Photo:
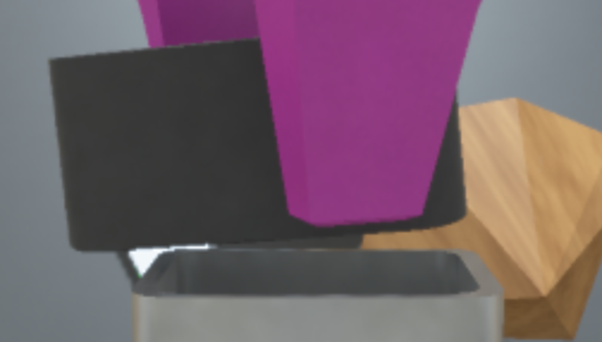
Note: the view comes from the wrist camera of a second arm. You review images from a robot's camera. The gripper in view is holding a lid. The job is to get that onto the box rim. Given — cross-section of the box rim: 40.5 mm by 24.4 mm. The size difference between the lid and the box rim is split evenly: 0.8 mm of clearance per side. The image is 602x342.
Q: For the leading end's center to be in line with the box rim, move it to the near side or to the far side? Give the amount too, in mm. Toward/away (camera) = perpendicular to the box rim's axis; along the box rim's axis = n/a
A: near side, 8.1 mm

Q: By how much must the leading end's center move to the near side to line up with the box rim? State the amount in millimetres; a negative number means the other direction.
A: +8.1

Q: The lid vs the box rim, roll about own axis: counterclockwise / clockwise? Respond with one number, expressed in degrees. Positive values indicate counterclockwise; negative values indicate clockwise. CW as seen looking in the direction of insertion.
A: -7.0

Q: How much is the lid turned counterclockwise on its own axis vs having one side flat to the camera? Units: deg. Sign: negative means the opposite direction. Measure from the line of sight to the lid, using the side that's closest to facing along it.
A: -10.4

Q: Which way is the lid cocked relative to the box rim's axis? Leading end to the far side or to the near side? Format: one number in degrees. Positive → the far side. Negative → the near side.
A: +0.8

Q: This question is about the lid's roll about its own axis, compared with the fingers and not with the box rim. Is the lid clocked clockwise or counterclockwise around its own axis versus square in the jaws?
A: clockwise

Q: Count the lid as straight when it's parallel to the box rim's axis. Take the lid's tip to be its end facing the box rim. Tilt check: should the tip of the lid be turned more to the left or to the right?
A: left

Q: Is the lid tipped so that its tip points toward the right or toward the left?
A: Its tip points toward the right.
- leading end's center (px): [277, 214]
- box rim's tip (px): [317, 270]
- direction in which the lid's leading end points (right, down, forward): [0.10, 0.99, 0.07]
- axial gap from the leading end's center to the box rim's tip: 5.2 mm
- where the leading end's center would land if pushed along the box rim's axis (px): [277, 255]
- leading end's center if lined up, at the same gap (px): [317, 226]
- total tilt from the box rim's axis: 5.6°
